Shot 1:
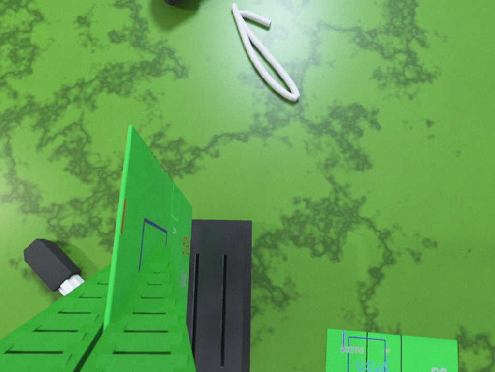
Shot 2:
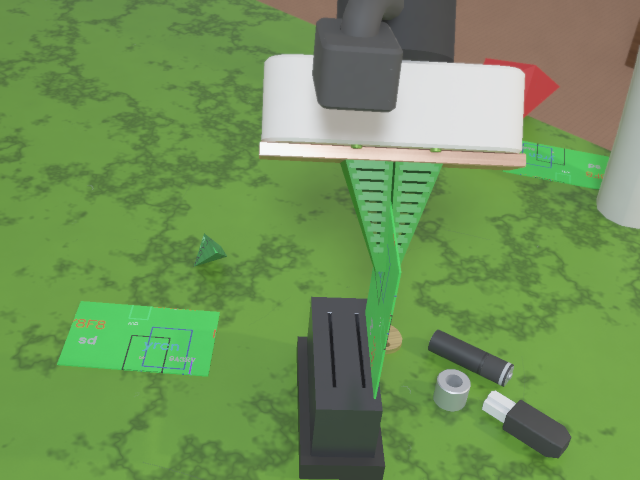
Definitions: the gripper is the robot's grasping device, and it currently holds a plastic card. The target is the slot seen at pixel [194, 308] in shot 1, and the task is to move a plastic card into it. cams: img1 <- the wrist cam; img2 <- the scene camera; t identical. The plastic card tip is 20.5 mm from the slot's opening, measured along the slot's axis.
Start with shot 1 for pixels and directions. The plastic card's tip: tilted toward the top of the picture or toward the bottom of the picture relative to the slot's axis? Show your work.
Tip at (188, 264)
50 mm back along its center line: (161, 260)
If it were straight, that would be at (158, 279)
The difference has a component of 18.8 px toward the top of the picture
At about 3.42 px/mm, that's 18.8 / 3.42 = 5.5 mm
Its rear end leans asin(5.5 / 50) = 6° that way, so its tip points toward the bottom of the picture
=> down

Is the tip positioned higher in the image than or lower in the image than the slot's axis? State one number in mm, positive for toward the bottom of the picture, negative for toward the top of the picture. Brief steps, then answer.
Tip at (188, 264), slot at (194, 308)
Gap along the axis ≈ 20.5 mm
Pushed straight in, it lands at (195, 260)
Its miss has a component of 48.0 px toward the top of the picture
Scale that way ≈ 1.99 px/mm
Offset = 48.0 / 1.99 = 24.1 mm
=> -24.1
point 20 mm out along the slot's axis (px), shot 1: (188, 319)
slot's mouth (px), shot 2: (360, 348)
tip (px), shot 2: (370, 353)
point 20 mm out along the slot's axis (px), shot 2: (364, 320)
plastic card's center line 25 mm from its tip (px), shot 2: (376, 320)
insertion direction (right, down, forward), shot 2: [-0.08, 0.79, 0.61]
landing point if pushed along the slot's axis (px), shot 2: (365, 382)
